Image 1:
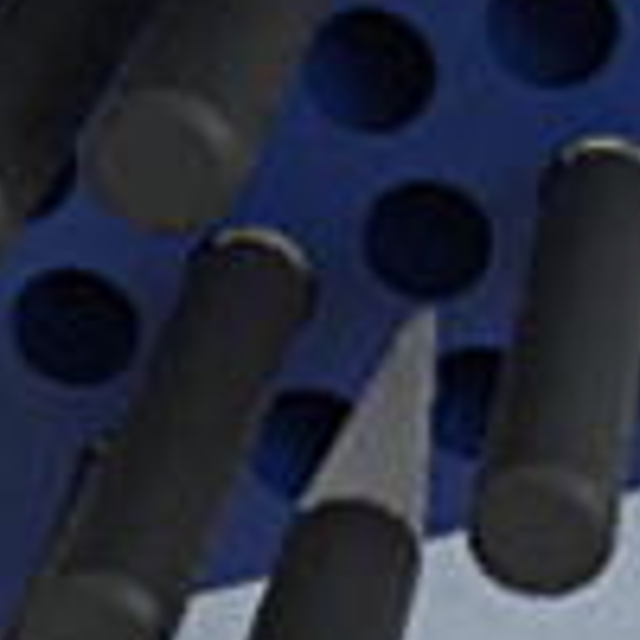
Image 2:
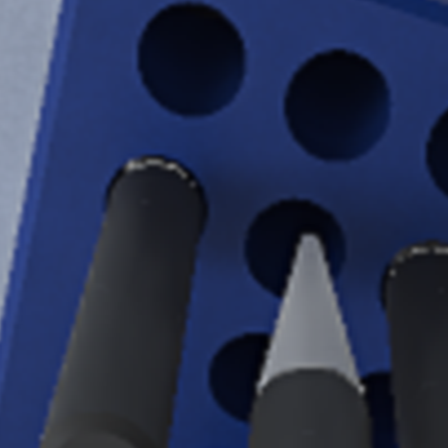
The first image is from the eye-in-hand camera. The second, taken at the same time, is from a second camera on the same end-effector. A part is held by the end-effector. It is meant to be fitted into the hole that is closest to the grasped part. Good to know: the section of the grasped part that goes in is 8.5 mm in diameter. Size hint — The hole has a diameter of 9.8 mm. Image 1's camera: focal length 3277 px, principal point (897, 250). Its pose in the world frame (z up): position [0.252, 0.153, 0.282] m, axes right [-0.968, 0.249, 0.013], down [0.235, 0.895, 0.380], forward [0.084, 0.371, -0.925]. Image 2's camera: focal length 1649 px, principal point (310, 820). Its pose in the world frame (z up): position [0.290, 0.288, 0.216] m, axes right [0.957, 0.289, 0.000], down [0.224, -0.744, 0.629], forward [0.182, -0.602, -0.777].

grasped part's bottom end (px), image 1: (423, 319)
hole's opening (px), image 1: (427, 241)
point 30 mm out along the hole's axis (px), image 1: (371, 416)
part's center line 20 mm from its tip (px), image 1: (386, 440)
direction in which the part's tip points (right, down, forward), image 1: [-0.01, -0.38, 0.92]
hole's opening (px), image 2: (295, 250)
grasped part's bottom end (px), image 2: (310, 243)
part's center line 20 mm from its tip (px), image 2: (310, 331)
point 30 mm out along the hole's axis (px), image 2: (292, 383)
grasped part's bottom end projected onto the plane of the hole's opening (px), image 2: (310, 218)
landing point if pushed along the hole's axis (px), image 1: (434, 283)

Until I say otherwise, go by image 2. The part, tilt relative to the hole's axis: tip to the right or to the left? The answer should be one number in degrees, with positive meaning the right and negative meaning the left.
0

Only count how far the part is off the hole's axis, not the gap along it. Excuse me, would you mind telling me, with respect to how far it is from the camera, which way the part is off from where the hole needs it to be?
Too near the camera

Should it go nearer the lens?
No
